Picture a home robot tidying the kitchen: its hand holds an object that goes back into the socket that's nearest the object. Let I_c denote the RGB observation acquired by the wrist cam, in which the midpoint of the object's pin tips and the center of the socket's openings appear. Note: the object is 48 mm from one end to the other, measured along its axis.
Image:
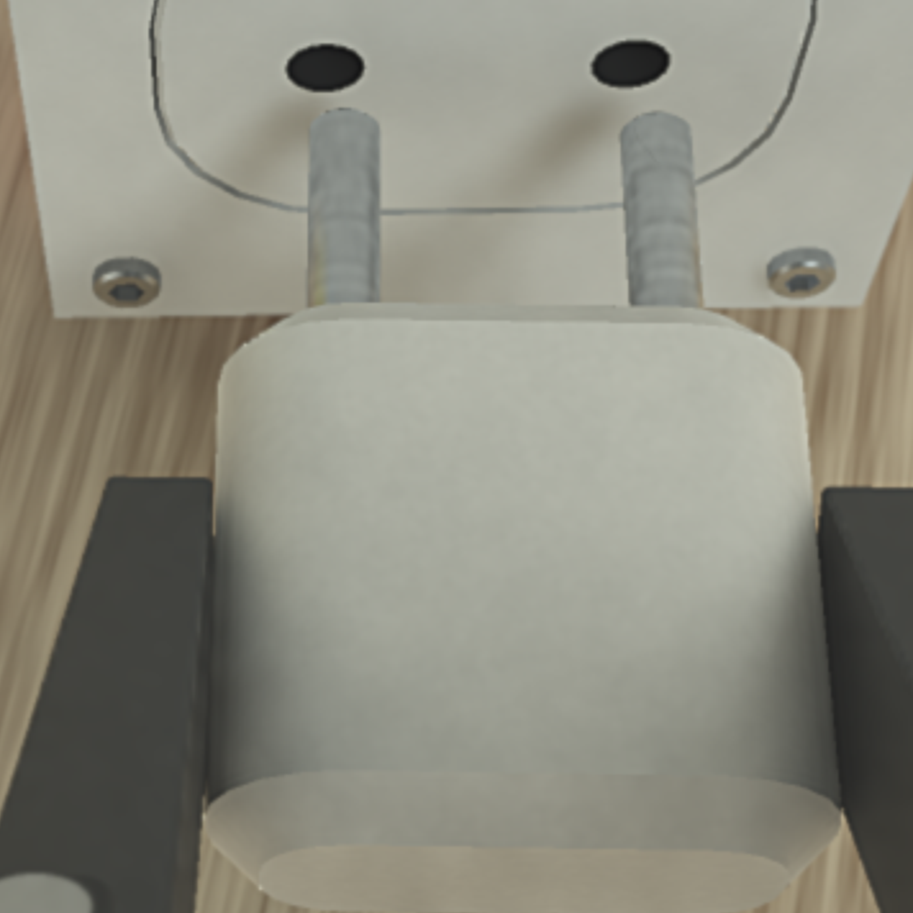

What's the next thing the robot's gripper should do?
Tilt the object's back end 2 degrees right, pivoting on its tip. Move the object 0.11 cm left. Then push it straight in.
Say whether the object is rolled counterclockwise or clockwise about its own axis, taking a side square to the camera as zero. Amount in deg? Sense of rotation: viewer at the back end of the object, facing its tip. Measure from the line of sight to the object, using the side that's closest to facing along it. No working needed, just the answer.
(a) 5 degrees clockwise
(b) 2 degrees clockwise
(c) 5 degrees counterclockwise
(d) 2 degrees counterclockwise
a
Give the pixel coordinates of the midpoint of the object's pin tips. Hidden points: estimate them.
[499, 126]
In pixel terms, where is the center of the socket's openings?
[478, 66]
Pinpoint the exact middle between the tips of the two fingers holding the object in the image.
[511, 589]
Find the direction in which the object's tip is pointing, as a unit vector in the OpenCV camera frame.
[0.02, -0.89, 0.46]
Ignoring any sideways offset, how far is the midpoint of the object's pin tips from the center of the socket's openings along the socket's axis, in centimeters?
0.45 cm
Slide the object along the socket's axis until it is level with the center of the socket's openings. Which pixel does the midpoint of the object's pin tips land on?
[495, 66]
